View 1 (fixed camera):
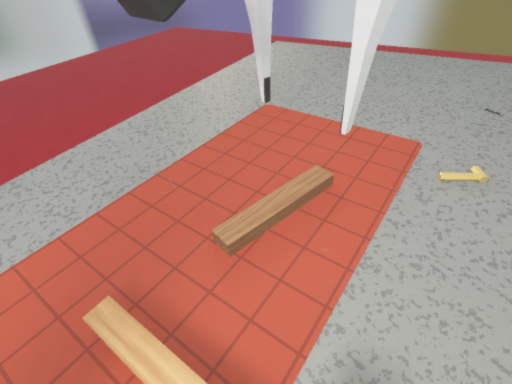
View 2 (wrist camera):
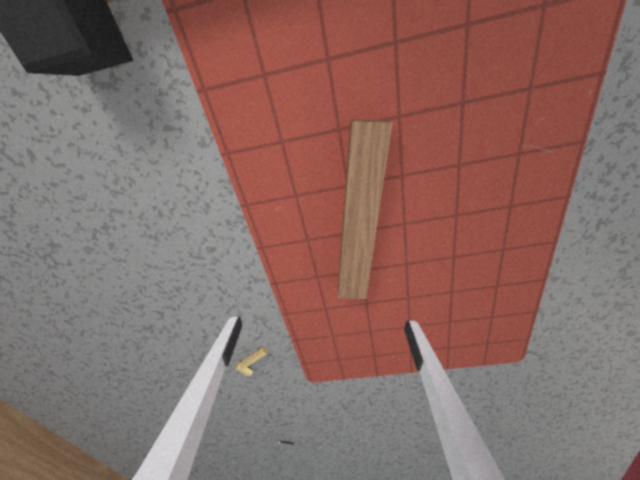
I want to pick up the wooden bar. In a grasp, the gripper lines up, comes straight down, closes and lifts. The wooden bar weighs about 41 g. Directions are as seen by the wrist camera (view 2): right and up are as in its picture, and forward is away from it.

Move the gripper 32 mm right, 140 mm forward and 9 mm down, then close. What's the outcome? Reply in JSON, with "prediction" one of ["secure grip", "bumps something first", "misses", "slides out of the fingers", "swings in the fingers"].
{"prediction": "secure grip"}
